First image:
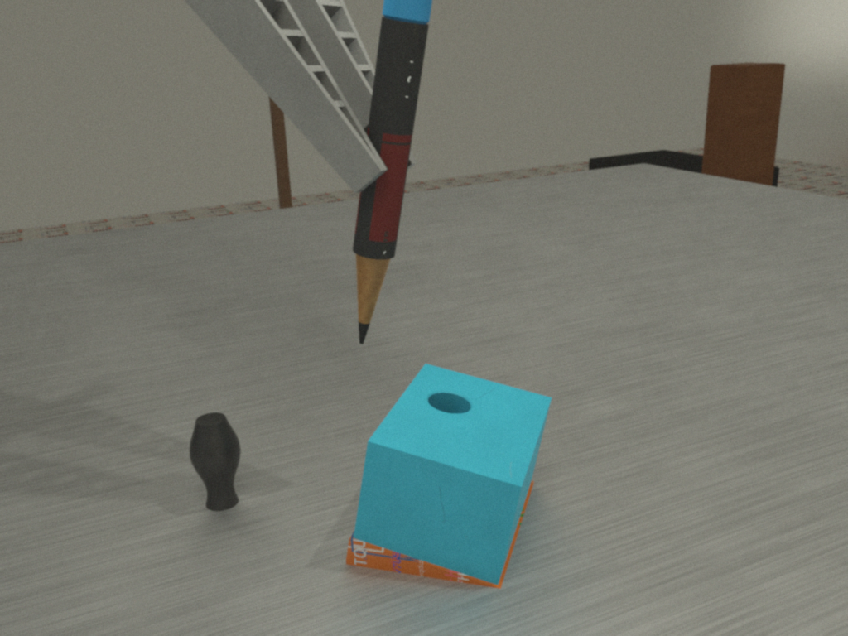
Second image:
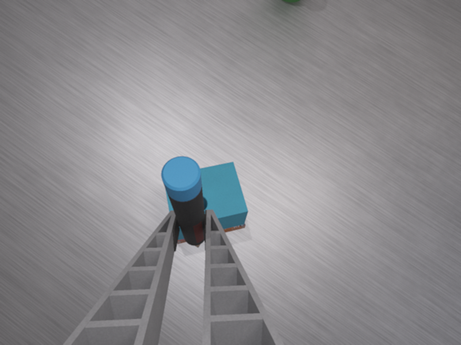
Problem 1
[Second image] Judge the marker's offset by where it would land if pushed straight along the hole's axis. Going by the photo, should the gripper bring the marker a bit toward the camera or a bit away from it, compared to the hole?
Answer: A bit away from the camera, 40.9 mm.
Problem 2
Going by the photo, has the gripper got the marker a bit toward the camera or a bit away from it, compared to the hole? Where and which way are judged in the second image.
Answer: A bit toward the camera, 40.9 mm.
